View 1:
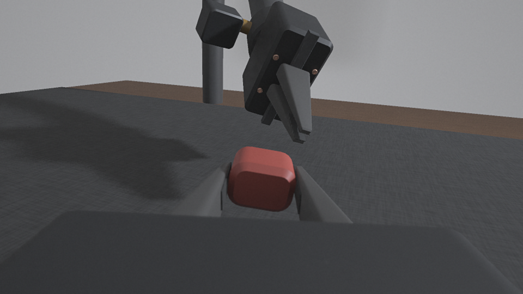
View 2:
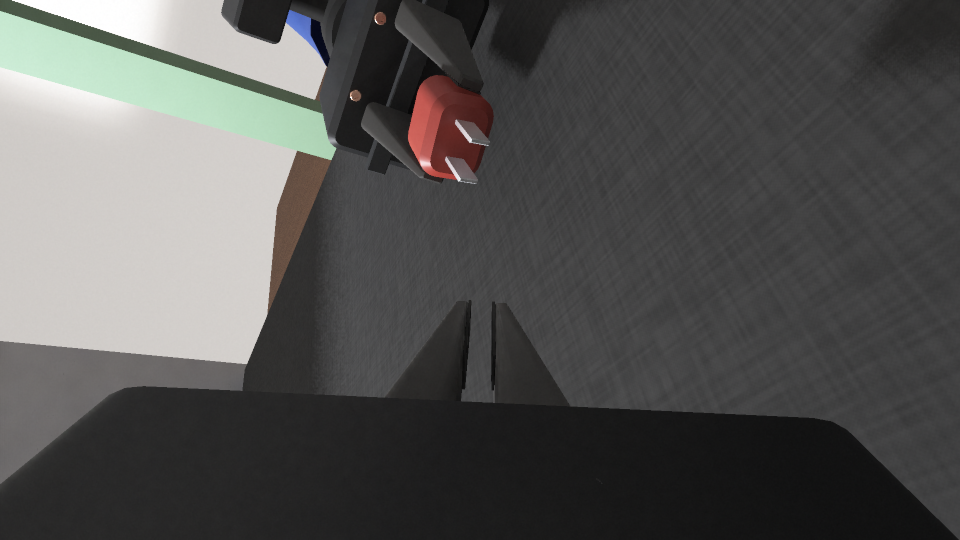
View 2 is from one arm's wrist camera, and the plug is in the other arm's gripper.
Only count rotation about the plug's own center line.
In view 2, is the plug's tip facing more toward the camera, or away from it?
Toward

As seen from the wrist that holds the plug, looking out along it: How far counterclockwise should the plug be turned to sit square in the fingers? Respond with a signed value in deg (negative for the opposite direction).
8

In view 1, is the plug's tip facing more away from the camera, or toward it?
Away

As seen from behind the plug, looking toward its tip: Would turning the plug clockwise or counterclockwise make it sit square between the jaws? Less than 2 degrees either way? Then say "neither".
Counterclockwise
